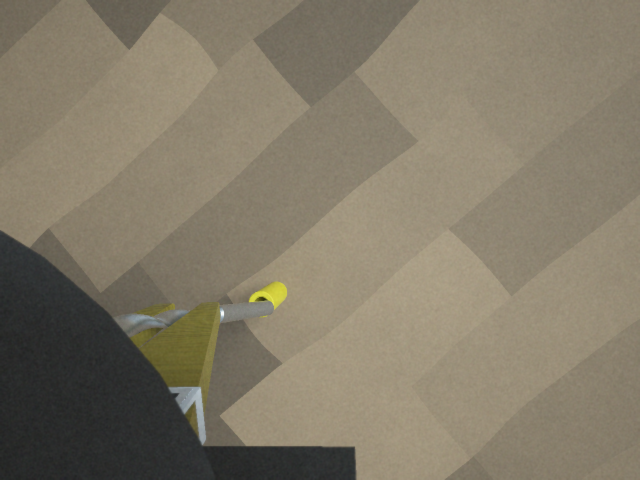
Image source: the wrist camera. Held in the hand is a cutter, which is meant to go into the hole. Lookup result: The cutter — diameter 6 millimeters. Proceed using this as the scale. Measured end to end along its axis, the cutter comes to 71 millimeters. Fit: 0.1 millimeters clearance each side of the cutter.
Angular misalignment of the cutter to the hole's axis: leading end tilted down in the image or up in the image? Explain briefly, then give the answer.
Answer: Leading end at (268, 307)
50 mm back along its center line: (173, 320)
If it were straight, that would be at (226, 344)
The difference has a component of 20.2 px up in the image
At about 3.59 px/mm, that's 20.2 / 3.59 = 5.6 mm
Its tail end leans asin(5.6 / 50) = 6° that way, so its leading end points down in the image
So: Down
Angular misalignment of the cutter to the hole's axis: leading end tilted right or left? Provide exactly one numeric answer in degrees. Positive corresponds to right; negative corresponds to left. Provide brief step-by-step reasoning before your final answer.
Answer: Leading end at (268, 307)
50 mm back along its center line: (173, 320)
If it were straight, that would be at (226, 344)
The difference has a component of 58.5 px left
At about 3.49 px/mm, that's 58.5 / 3.49 = 16.8 mm
Its tail end leans asin(16.8 / 50) = 20° that way, so its leading end points right
So: +20
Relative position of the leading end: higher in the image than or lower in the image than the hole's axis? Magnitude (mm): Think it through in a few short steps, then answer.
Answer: Leading end at (268, 307), hole at (260, 304)
Gap along the axis ≈ 2.1 mm
Pushed straight in, it lands at (269, 306)
Its miss has a component of 2.0 px down in the image
Scale that way ≈ 2.42 px/mm
Offset = 2.0 / 2.42 = 0.8 mm
So: 0.8 mm lower
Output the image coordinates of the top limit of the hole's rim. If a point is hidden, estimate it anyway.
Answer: (260, 297)
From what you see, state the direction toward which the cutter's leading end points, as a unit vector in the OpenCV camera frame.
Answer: [0.41, 0.10, 0.90]
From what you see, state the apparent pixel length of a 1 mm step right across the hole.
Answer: 2.4
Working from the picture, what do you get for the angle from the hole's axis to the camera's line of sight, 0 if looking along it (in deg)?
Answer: 18
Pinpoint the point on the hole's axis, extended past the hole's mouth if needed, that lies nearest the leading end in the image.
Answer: (259, 305)
